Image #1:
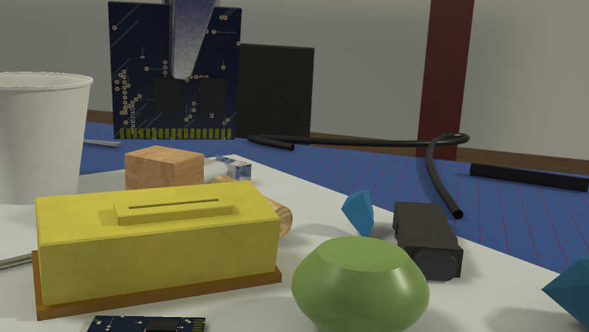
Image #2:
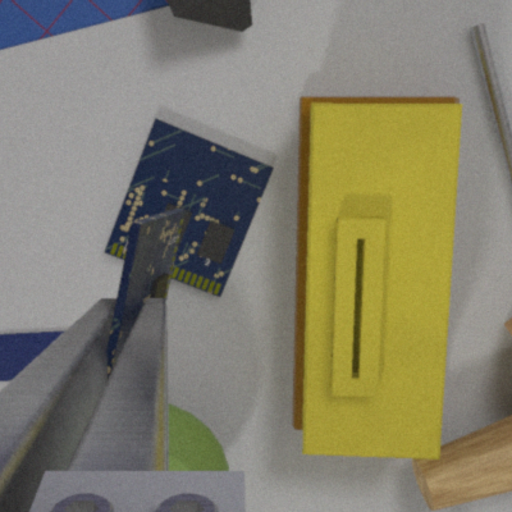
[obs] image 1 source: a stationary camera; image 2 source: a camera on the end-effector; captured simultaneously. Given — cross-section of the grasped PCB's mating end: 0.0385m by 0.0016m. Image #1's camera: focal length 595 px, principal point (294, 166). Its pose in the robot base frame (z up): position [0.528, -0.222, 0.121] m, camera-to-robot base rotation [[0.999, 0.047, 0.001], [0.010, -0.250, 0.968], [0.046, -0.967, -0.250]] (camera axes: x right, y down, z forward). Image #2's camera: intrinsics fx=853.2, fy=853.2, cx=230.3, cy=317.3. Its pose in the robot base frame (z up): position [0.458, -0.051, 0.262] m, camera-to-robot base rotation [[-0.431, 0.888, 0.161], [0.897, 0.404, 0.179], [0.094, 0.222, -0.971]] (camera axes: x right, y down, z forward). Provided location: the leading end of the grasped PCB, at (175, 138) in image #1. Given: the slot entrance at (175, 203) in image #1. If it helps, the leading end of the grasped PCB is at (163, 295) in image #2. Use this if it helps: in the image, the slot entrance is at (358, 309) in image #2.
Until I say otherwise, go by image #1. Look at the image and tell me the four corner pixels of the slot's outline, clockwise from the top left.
(128, 206), (217, 198), (219, 200), (129, 208)
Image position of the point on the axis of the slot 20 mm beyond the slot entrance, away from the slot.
(176, 161)
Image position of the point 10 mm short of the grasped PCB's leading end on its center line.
(175, 110)
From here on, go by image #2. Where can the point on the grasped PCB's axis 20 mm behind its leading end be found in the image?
(143, 311)
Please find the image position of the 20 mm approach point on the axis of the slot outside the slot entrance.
(362, 326)
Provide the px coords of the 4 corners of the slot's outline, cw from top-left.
(357, 238), (364, 238), (359, 378), (351, 378)
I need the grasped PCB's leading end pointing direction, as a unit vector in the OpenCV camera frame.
[0.12, -0.18, 0.98]
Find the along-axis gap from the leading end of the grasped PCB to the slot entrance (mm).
49.0
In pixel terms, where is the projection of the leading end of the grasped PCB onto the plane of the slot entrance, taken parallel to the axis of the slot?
(192, 260)
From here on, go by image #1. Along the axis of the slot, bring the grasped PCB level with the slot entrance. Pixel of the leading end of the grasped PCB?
(170, 265)
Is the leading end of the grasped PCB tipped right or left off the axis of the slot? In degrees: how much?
2 degrees right
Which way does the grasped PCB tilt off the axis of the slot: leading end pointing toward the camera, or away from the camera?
away
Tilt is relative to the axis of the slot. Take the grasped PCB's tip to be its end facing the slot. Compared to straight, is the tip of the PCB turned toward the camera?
No
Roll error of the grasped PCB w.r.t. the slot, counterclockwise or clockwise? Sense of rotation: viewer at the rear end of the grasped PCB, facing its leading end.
clockwise
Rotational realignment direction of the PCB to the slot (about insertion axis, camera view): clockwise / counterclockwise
counterclockwise
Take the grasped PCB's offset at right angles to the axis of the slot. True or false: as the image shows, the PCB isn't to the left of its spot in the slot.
False
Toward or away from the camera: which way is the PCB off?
Toward the camera
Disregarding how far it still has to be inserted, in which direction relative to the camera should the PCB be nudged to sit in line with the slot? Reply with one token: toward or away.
away
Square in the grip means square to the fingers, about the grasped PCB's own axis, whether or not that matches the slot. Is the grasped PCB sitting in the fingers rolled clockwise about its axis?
yes
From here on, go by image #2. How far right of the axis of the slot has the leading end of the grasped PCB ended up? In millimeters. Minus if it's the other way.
-45.3
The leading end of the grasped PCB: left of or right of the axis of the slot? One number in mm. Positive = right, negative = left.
-45.3
